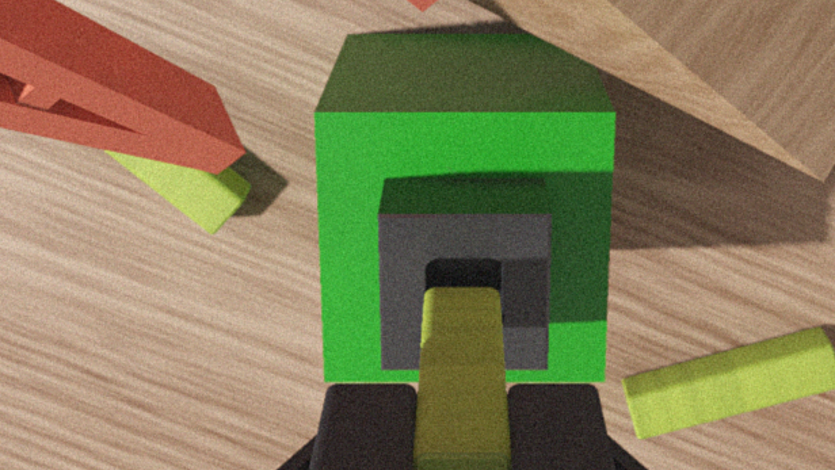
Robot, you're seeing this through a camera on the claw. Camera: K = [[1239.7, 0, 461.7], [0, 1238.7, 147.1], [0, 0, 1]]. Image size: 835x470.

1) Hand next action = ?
It's lined up and straight, so push it straight in.
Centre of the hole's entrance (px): x=464, y=295
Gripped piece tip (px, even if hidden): x=462, y=320
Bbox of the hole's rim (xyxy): [424, 258, 504, 331]
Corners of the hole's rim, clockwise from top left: x=424, y=258, x=504, y=258, x=504, y=331, x=425, y=331
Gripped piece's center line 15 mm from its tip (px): x=462, y=386
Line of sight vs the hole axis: 24°
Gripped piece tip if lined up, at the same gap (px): x=464, y=318
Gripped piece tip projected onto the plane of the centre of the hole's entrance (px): x=462, y=297
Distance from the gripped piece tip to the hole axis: 0.4 mm
